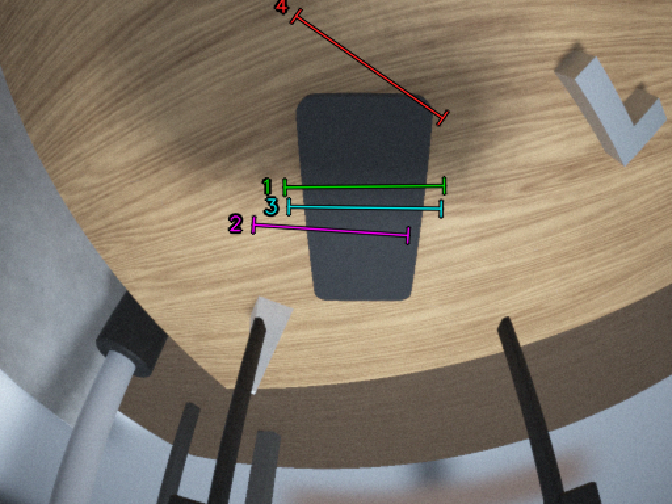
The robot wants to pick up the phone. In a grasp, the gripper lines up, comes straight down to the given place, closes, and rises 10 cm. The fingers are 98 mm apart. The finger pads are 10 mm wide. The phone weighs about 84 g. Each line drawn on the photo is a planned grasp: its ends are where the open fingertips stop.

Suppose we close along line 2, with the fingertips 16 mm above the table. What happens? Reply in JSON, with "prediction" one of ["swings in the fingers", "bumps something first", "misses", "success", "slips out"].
{"prediction": "misses"}
